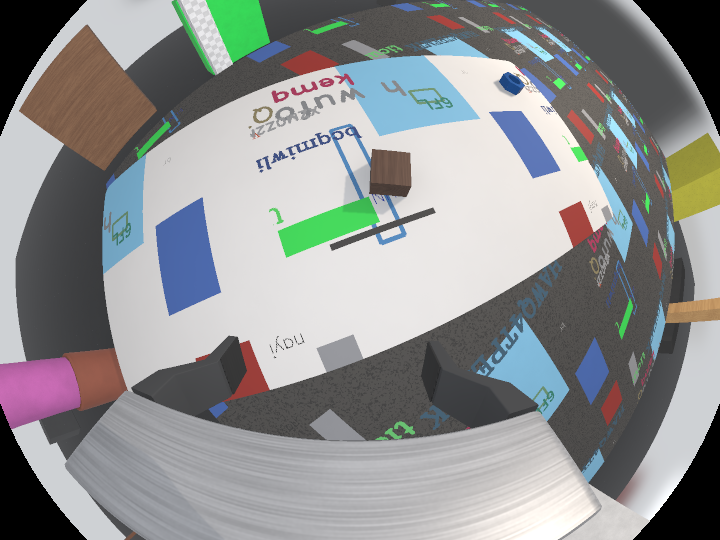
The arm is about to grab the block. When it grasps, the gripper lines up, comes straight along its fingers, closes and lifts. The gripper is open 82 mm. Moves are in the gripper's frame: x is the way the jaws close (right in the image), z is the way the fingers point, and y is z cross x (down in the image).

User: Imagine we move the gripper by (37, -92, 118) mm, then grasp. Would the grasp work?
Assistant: Yes

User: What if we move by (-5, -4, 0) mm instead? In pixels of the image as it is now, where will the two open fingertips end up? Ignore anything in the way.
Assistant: (231, 346) and (413, 353)

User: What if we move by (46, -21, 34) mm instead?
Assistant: (345, 288) and (487, 287)

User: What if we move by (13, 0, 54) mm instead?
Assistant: (294, 306) and (422, 307)

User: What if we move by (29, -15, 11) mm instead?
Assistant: (304, 318) and (478, 315)
